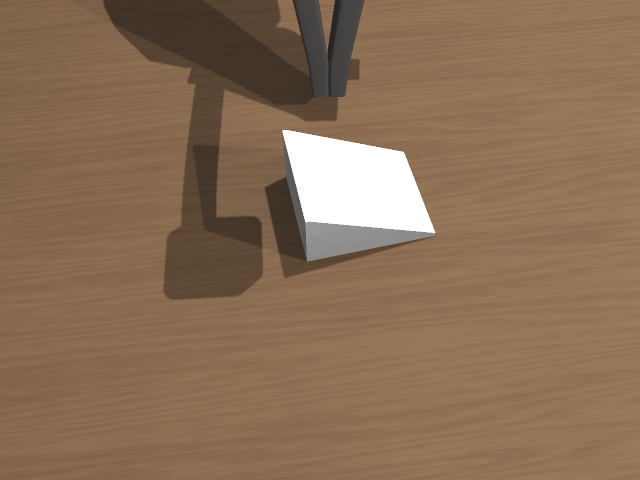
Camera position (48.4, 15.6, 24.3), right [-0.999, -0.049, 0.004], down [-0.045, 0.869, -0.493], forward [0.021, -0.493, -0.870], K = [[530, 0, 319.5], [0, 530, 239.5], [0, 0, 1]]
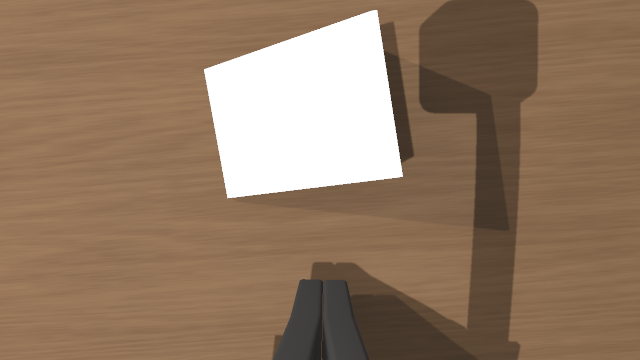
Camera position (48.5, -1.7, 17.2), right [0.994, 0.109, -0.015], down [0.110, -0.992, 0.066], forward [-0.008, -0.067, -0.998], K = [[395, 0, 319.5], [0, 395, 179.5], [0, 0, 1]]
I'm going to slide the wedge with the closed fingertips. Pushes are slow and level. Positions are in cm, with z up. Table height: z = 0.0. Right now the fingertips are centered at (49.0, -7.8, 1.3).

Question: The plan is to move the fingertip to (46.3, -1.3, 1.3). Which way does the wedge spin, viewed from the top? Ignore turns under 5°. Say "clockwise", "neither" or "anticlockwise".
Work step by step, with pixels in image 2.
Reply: The push goes from (322, 302) to (272, 137).
In image 2, it goes mostly up.
The center of mass is at (318, 114).
The push's line passes left of the center of mass.
Pushing up, left of the center of mass, turns it clockwise.
Answer: clockwise
